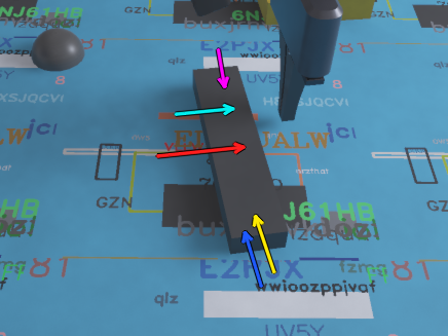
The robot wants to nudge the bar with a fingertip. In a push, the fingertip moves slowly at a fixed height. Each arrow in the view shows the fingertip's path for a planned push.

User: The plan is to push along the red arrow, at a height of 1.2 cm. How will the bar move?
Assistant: It slides along with almost no turn.
